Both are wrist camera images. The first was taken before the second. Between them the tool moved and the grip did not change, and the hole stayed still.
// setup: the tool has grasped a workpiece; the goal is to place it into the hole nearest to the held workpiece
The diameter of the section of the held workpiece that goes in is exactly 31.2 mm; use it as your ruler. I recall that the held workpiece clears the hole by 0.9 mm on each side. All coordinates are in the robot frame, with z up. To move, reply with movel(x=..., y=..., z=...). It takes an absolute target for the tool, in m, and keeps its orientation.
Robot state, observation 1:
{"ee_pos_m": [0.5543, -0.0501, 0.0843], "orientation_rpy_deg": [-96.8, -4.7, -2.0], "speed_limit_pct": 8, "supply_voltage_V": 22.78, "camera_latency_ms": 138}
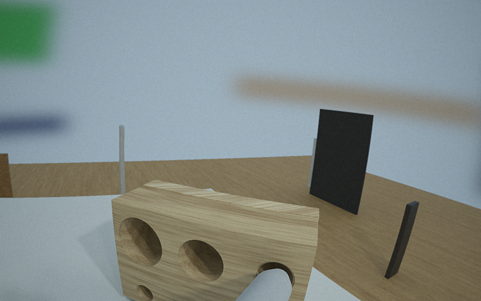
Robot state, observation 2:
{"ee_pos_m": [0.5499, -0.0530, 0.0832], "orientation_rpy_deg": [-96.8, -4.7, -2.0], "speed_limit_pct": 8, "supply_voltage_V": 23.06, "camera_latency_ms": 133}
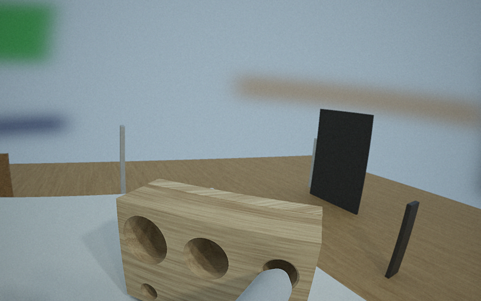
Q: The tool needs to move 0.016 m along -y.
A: movel(x=0.5499, y=-0.0690, z=0.0832)
